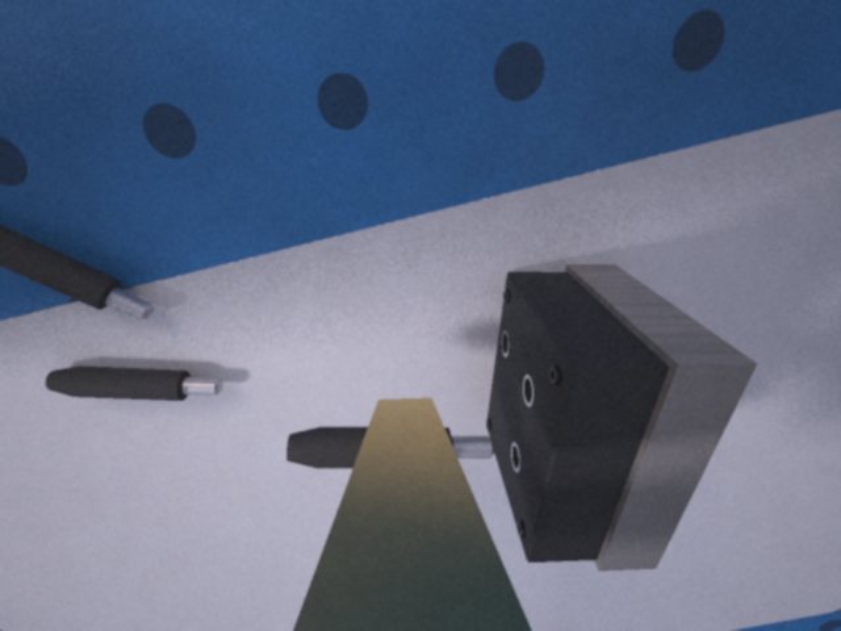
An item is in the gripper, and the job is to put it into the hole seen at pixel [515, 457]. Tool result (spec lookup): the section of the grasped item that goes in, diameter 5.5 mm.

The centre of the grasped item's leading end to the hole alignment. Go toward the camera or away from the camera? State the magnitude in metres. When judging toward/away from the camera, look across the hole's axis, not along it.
Away, 0.0109 m

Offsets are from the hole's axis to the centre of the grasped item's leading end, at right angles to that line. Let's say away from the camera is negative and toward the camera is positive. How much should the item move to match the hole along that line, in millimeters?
-10.9 mm

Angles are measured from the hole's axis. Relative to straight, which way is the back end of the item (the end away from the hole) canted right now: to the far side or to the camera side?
Camera side

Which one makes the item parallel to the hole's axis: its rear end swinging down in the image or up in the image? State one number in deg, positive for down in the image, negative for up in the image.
1

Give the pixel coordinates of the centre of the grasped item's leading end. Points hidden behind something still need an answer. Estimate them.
x=491, y=447

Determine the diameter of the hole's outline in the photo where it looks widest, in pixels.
23 px

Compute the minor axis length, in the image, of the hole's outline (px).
6 px

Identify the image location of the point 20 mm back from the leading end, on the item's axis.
x=412, y=447

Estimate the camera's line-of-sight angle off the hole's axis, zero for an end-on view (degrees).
74°

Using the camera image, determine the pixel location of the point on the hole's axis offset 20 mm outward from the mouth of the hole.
x=443, y=458

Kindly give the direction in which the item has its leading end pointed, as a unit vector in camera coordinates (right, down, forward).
[0.99, 0.03, 0.10]

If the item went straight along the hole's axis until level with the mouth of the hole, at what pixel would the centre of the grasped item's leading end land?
x=527, y=446

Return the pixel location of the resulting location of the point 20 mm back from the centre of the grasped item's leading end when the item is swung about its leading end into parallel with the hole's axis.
x=411, y=448
